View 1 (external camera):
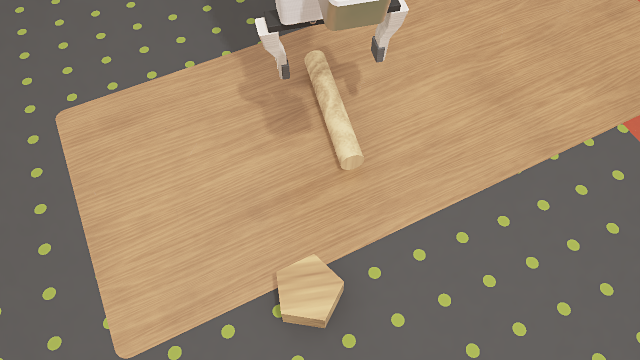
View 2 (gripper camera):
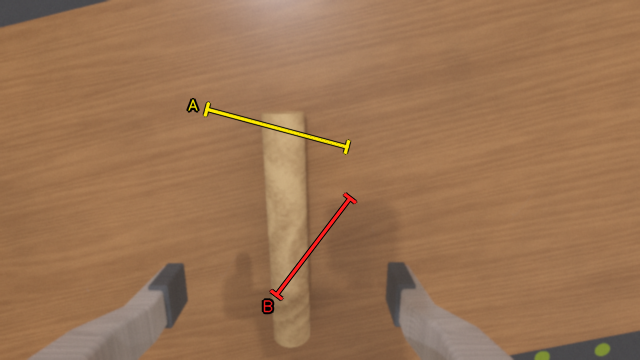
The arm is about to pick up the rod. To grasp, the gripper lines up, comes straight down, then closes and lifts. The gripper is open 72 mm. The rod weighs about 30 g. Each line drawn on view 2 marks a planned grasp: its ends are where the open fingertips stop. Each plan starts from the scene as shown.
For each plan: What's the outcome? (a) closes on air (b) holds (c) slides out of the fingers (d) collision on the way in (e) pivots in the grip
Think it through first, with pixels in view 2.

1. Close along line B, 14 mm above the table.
Open fingertips: (276, 294) and (350, 198)
Way in: a finger hits the rod at (285, 310).
Answer: d

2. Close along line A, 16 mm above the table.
Open fingertips: (206, 109) and (347, 147)
Way in: clear.
The fingers overlap it by 6 mm from their tips.
They meet a corner or a slope.
That's too steep for friction to hold.
Answer: c
